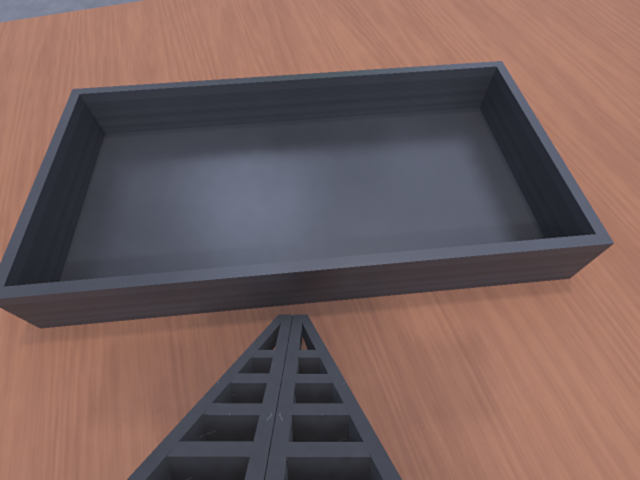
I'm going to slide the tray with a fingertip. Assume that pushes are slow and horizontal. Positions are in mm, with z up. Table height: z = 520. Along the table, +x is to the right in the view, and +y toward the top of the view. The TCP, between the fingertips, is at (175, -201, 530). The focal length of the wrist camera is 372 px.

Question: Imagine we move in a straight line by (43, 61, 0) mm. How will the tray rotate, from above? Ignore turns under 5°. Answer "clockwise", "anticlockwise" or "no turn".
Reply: anticlockwise

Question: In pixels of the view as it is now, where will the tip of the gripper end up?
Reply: (400, 181)

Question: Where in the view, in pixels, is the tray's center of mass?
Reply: (302, 185)
